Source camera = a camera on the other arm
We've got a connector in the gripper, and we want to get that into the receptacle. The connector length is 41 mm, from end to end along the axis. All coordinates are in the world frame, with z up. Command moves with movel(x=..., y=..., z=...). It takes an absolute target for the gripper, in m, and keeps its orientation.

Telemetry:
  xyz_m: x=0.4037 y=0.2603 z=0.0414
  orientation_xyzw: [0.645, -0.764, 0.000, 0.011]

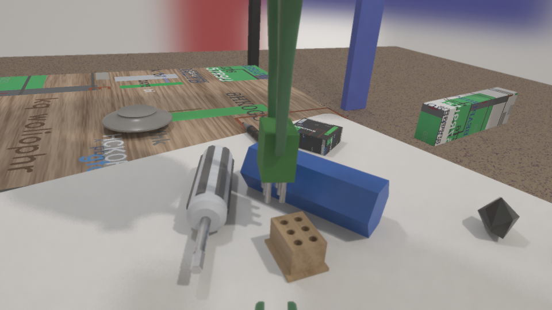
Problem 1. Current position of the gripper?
x=0.4037 y=0.2603 z=0.0414
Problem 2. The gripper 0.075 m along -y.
movel(x=0.4037, y=0.1853, z=0.0414)
